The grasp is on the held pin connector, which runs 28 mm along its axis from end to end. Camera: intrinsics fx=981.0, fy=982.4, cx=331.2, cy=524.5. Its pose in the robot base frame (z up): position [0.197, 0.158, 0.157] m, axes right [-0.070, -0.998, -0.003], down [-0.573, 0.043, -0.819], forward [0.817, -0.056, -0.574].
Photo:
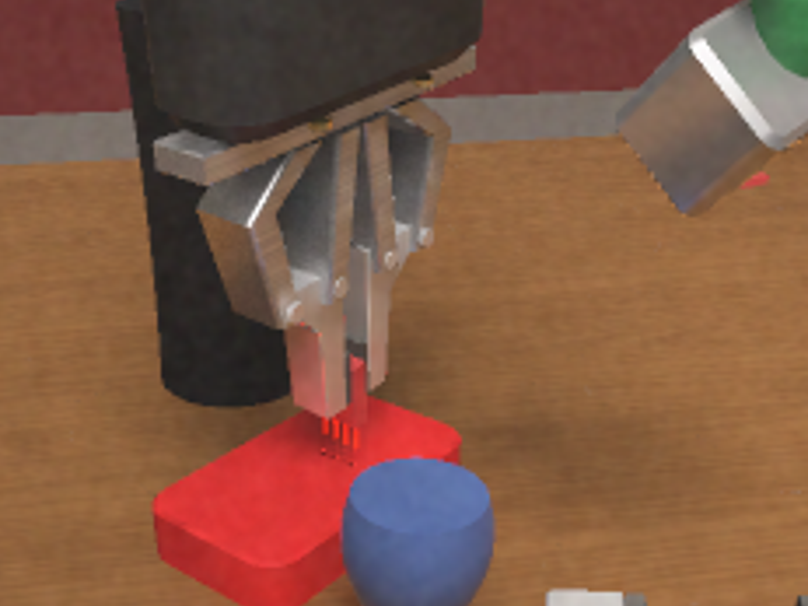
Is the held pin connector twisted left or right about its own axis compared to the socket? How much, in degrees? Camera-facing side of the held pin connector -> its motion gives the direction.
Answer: Can't tell exactly from this view: somewhere between 28 degrees left and 10 degrees right. I'd look again from closer, or from another side.
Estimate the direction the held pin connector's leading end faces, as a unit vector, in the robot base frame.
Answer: [0.13, -0.05, -0.99]
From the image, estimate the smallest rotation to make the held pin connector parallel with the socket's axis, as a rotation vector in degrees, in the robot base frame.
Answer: [3, 8, 0]
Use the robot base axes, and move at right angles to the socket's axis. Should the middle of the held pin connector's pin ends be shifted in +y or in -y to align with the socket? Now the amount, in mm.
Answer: +y, 1.1 mm
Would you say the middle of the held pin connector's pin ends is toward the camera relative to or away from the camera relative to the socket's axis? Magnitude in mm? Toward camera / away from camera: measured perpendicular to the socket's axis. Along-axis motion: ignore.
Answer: Away, 2.6 mm
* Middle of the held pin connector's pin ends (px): (341, 440)
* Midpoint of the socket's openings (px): (338, 458)
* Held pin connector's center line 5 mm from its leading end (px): (340, 426)
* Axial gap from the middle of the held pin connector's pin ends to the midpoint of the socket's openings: 4.2 mm
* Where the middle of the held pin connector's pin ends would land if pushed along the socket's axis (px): (341, 453)
